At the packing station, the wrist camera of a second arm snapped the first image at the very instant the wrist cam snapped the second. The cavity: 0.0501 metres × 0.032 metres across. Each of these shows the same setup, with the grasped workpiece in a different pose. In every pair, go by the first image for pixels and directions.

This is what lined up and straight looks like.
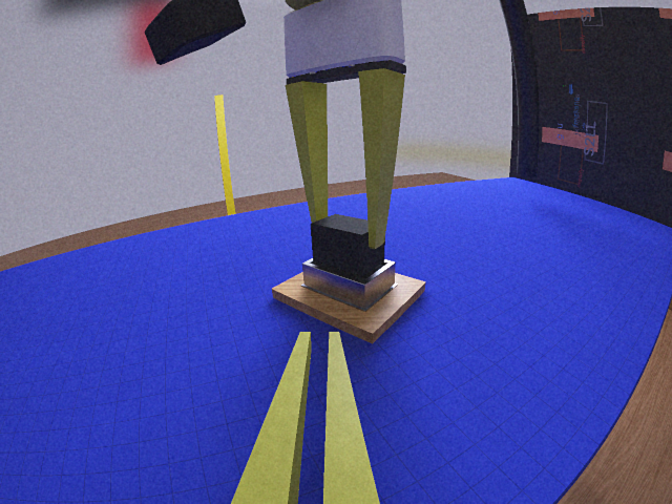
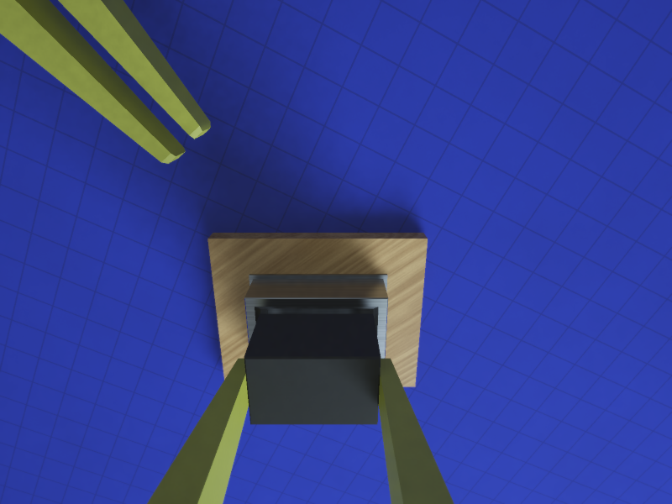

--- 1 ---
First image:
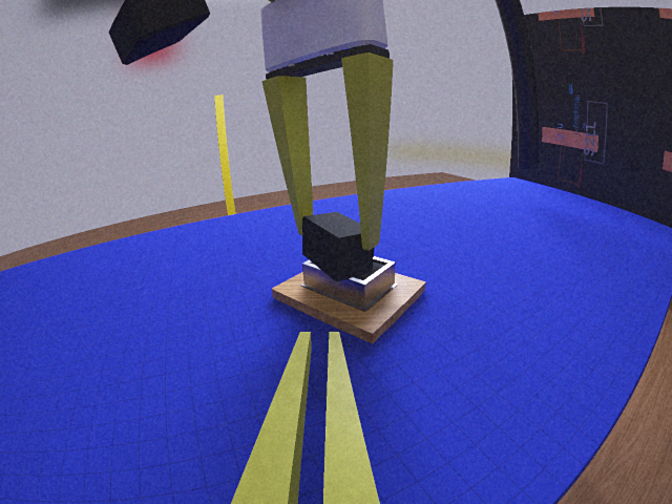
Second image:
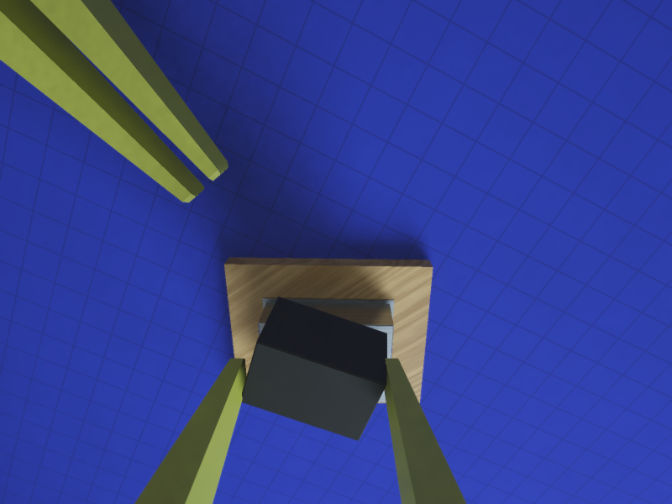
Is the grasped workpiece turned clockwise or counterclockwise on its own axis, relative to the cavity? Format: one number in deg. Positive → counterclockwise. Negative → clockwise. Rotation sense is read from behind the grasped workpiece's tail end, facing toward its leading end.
-18.0
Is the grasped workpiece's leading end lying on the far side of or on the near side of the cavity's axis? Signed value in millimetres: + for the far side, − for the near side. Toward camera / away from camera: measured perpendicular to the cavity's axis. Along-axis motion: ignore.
-14.0
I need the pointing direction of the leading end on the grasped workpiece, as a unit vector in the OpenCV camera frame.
[-0.05, 0.91, 0.41]

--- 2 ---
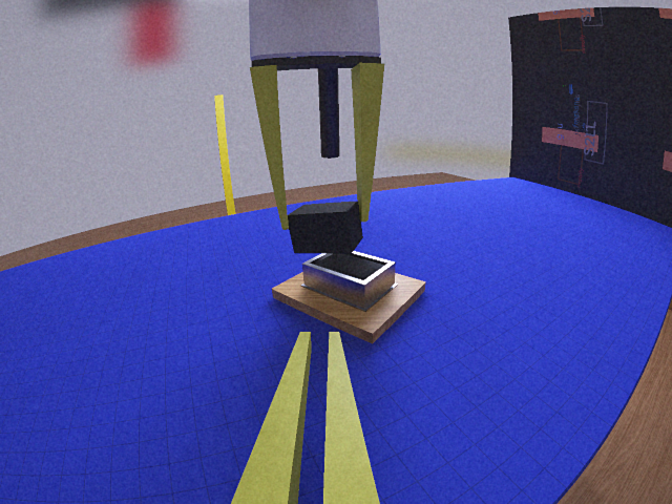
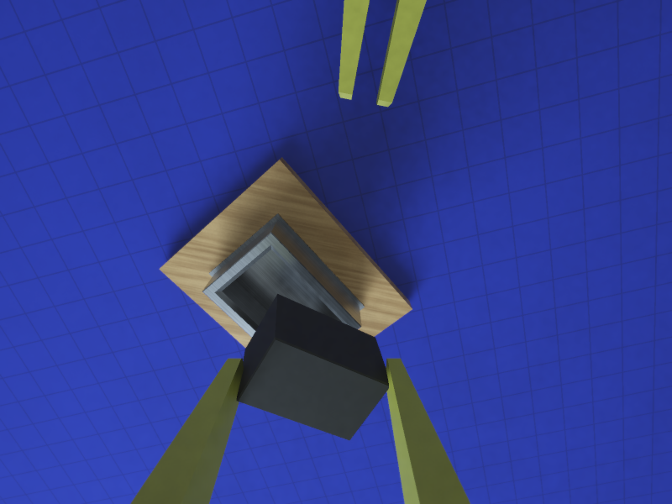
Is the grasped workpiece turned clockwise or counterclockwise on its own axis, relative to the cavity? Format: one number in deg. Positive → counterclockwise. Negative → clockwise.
19.3
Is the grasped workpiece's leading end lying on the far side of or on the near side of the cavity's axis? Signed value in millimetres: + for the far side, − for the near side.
7.2
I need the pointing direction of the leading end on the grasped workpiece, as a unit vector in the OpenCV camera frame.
[0.15, 0.91, 0.37]

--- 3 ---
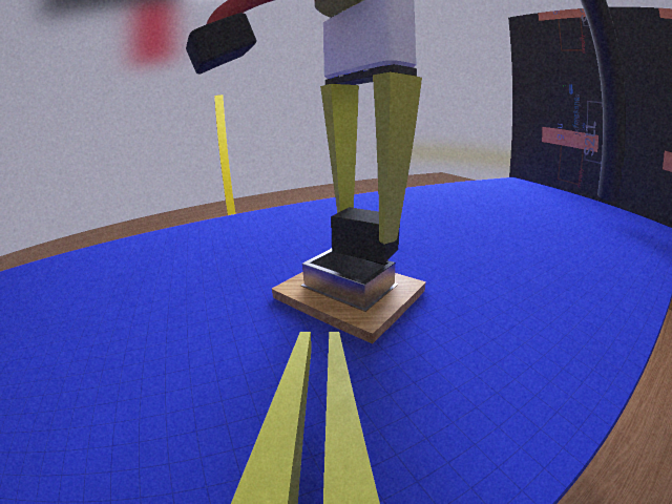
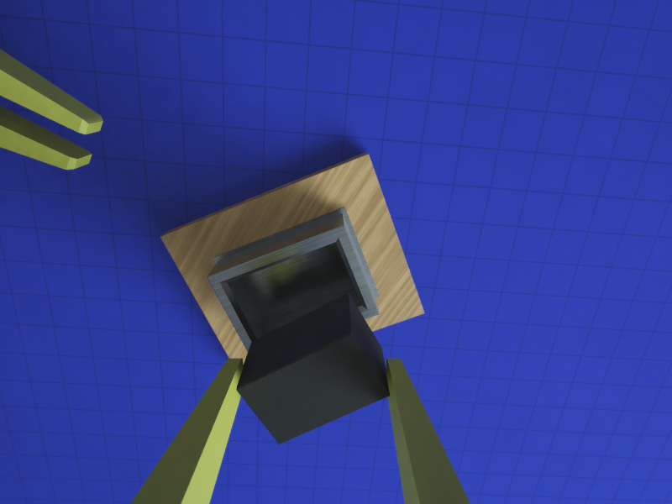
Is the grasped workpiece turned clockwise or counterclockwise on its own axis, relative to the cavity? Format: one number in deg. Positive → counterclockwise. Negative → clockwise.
8.0
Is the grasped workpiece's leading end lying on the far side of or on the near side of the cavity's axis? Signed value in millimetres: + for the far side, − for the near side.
20.1
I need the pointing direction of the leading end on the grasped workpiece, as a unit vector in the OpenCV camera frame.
[0.02, 0.91, 0.41]
